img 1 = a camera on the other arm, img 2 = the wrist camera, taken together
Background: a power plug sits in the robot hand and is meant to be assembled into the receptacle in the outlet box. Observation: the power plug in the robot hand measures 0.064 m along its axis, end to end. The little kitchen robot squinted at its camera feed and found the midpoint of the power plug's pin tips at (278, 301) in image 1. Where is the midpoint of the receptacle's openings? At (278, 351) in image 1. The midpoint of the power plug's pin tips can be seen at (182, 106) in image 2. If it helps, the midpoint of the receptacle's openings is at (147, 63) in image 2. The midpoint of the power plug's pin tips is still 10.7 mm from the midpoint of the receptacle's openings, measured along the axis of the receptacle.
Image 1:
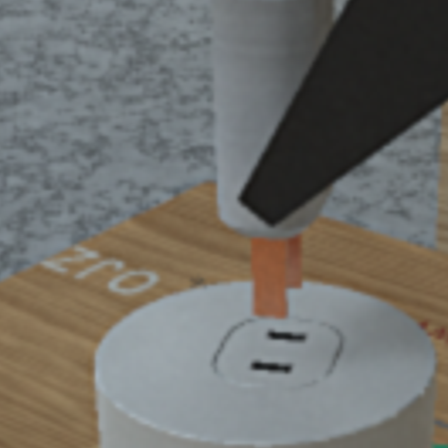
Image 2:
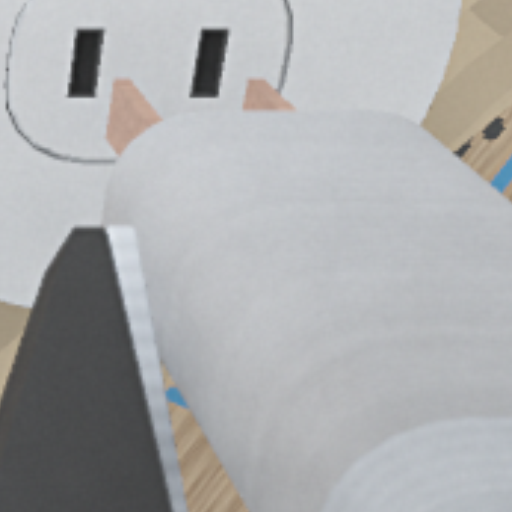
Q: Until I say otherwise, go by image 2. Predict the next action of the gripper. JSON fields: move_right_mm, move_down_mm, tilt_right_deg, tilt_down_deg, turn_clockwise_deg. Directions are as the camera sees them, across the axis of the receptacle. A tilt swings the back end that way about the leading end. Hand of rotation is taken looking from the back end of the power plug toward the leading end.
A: {"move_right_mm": 0.1, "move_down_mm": 0.0, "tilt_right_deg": 0, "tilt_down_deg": 0, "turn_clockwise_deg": 0}
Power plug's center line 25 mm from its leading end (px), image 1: (276, 176)
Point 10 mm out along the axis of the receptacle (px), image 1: (278, 304)
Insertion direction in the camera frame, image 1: [0.01, 0.82, 0.57]
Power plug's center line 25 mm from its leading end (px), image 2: (290, 235)
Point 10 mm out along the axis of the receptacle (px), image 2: (181, 103)
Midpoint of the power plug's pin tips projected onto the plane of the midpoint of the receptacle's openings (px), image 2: (146, 63)
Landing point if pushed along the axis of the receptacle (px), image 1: (278, 351)
